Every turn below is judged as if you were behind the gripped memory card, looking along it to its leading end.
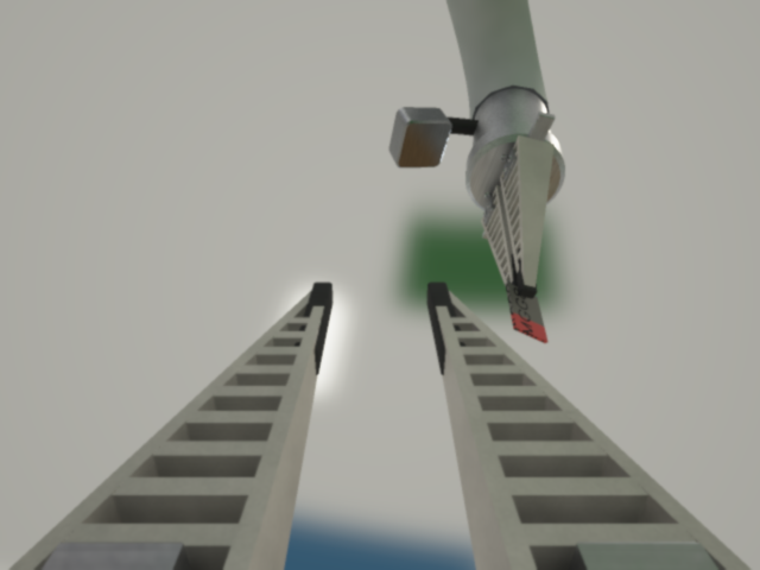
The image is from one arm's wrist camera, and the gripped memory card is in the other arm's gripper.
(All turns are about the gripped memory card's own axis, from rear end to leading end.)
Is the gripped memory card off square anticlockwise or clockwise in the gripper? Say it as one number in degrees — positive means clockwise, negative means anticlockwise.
-22
